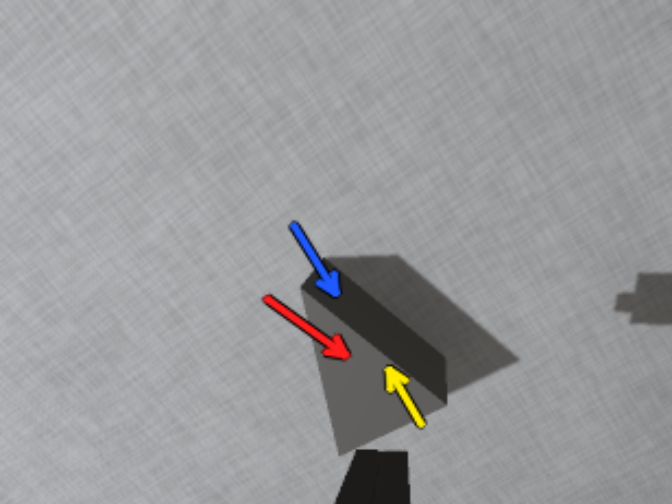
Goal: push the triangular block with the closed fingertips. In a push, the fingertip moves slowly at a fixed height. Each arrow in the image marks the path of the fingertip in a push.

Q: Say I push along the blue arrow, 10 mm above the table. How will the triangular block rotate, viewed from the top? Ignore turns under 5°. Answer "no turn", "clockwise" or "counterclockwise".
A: no turn
